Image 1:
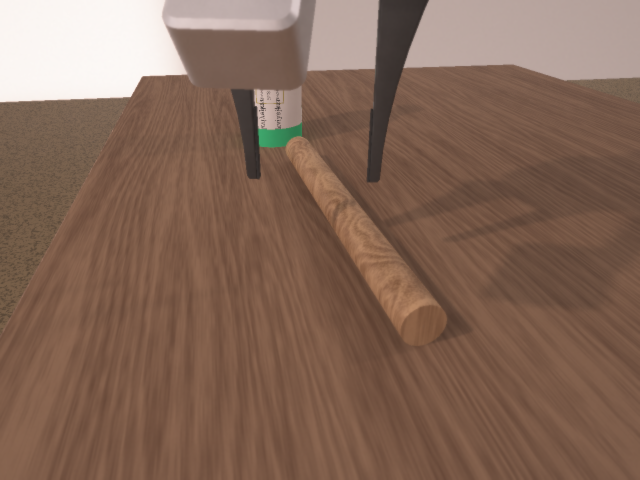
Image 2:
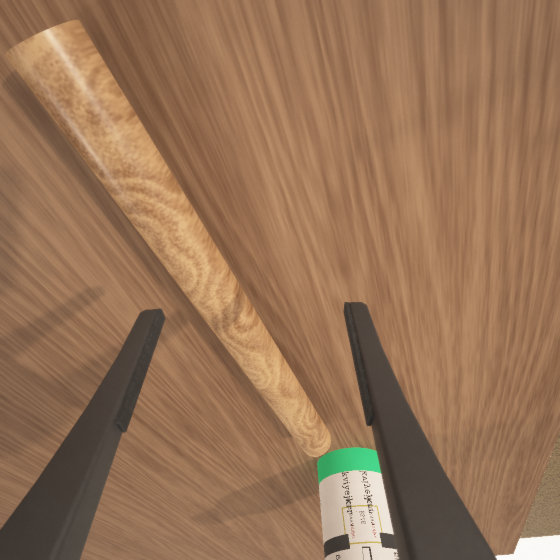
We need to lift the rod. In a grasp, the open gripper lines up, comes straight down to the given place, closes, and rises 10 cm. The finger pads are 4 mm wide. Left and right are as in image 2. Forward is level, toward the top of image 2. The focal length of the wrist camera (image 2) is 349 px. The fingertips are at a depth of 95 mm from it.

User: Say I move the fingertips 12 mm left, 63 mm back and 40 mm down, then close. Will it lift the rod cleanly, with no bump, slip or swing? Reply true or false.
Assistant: true

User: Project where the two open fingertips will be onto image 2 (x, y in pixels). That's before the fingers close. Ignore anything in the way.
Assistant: (188, 347) and (291, 344)

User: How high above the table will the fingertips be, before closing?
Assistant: 4 mm
